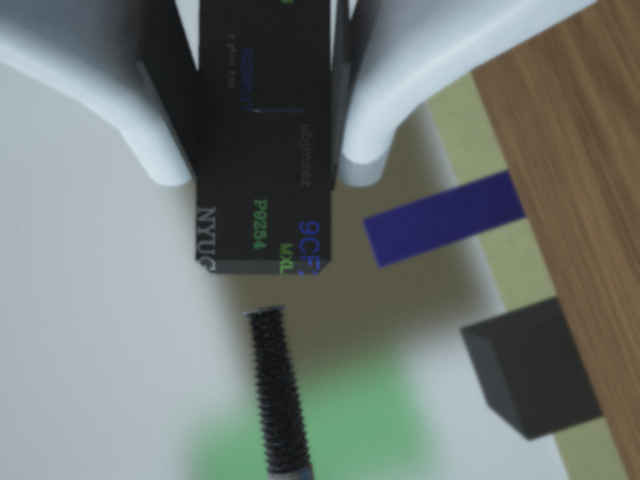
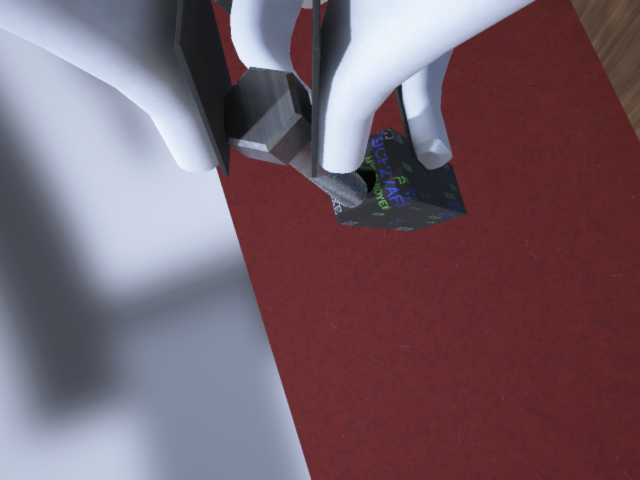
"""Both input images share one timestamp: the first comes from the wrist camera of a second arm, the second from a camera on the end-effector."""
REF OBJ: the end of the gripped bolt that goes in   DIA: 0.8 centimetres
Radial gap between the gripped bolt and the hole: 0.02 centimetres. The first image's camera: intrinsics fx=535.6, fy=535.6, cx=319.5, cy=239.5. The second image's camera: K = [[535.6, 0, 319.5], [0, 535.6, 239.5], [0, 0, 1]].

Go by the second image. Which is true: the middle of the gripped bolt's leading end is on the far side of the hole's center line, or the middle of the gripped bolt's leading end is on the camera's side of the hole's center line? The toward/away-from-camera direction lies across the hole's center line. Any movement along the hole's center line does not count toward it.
camera's side

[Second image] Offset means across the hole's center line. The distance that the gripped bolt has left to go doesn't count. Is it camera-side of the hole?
Yes.

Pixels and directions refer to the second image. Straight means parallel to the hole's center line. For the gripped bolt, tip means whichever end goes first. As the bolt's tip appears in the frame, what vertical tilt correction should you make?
Tip tilted up

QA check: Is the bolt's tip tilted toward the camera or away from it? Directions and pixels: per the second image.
The tip is tilted 5° away from the camera.

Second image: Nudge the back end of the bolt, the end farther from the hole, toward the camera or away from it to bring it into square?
Away from it
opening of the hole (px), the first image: x=267, y=274
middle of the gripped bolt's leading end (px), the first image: x=264, y=308
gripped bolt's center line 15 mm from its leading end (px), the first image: x=278, y=394
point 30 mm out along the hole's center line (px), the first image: x=266, y=454
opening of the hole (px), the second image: x=360, y=179
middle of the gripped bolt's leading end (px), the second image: x=352, y=192
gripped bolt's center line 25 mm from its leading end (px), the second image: x=319, y=162
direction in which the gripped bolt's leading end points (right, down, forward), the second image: [0.32, 0.15, 0.93]
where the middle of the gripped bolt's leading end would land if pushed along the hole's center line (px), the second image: x=361, y=194
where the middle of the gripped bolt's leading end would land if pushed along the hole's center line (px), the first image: x=264, y=274

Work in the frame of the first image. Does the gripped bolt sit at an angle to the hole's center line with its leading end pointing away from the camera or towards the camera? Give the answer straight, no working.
away

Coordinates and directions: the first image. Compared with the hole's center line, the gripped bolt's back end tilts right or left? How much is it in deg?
right, 9 degrees

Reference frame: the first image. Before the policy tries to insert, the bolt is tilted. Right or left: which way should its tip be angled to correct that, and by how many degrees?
Right, 9 degrees

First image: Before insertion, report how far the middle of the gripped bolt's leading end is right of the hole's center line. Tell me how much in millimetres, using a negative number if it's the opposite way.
-0.6
